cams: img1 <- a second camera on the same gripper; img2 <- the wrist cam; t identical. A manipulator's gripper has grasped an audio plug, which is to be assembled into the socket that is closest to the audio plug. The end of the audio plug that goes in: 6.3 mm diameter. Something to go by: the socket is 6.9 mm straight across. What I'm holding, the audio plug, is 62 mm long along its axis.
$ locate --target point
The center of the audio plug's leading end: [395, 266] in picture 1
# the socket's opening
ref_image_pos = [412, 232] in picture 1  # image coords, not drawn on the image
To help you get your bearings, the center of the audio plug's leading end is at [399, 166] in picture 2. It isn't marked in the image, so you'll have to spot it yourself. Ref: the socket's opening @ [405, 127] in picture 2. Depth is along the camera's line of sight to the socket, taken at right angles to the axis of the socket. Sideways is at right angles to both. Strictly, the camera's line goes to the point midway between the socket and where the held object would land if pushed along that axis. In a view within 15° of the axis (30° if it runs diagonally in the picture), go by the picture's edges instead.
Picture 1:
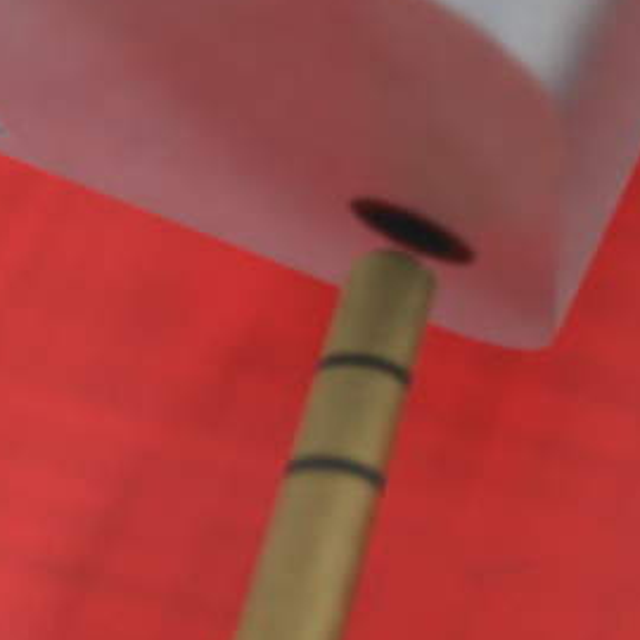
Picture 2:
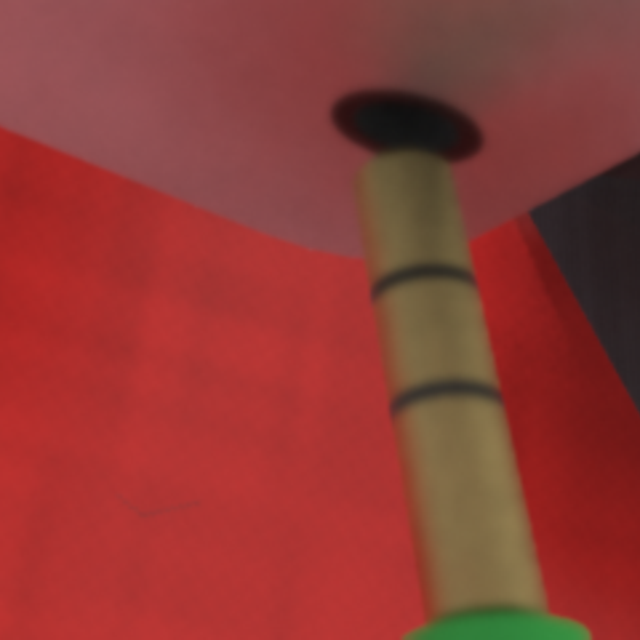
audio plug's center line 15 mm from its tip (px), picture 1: [342, 455]
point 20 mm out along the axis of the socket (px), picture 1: [274, 487]
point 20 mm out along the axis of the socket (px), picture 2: [345, 414]
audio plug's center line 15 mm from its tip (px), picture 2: [440, 379]
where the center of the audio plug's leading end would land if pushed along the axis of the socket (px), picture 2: [407, 128]
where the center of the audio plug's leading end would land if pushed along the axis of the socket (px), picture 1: [414, 232]

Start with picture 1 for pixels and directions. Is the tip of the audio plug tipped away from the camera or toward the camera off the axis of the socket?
away

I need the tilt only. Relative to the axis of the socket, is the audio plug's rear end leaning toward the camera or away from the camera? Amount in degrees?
17° toward

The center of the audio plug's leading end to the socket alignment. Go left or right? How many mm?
0.1 mm left

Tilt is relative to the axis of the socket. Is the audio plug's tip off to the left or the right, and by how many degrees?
The left, 11°

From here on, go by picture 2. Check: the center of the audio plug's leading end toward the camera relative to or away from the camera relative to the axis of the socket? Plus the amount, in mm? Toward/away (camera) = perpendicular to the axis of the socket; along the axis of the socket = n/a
0.1 mm away
